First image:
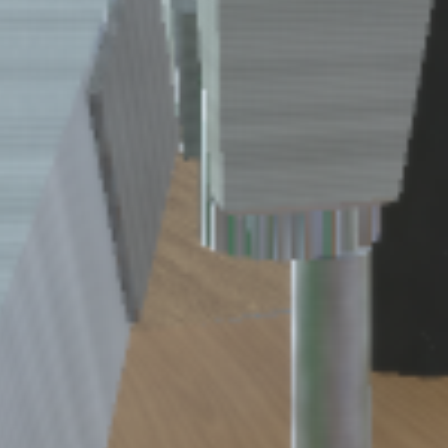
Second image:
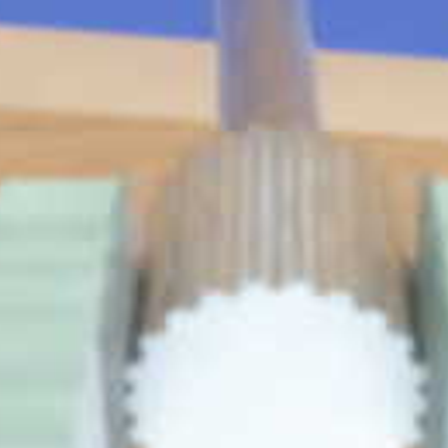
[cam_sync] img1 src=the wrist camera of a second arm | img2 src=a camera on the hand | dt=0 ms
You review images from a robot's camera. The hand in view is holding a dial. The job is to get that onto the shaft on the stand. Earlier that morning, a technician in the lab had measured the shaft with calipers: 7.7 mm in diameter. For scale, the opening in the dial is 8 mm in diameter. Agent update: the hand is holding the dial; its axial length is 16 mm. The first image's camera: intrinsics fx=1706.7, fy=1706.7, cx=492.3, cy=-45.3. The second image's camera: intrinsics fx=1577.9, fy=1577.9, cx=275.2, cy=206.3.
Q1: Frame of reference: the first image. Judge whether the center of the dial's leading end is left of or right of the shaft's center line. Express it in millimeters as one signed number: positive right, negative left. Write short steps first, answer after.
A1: Leading end at (290, 235), shaft at (330, 249)
Gap along the axis ≈ 1.7 mm
Pushed straight on, it lands at (290, 253)
Its miss has a component of 40.2 px left
Scale that way ≈ 10.47 px/mm
Offset = 40.2 / 10.47 = 3.8 mm
Answer: -3.8
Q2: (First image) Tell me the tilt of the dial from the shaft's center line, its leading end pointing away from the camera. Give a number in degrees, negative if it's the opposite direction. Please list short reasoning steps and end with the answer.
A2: If it were straight, the dial would be seen about 76° from end-on
It's seen about 74° from end-on
Its tail end leans 76 - 74 = 2° closer to the camera, so its leading end points farther from the camera
Answer: 2
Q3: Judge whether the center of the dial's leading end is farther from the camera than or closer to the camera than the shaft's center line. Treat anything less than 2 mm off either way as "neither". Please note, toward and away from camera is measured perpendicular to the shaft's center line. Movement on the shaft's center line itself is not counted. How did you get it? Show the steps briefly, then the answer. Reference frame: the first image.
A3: The first image: leading end at (290, 235), shaft at (330, 249)
The second image: leading end at (275, 234), shaft at (279, 267)
Let g be the gap along the axis, d the offset away from the first image's camera, and s the offset to the right in the first image
s ≈ -3.8 mm
In the first image it looks 1.4 mm out along the axis: 0.97 g + 0.25 d = 1.4
In the second image it looks -0.1 mm across the axis (right is positive): 0.96 d - 0.26 s = -0.1
Solving: g = 1.7 mm, d = -1.1 mm
Answer: neither
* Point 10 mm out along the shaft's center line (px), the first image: (329, 146)
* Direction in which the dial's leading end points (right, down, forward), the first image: [-0.01, 0.99, 0.12]
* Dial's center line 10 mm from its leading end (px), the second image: (275, 336)
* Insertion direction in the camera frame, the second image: [-0.04, -0.58, 0.81]
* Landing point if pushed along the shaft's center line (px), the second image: (274, 219)
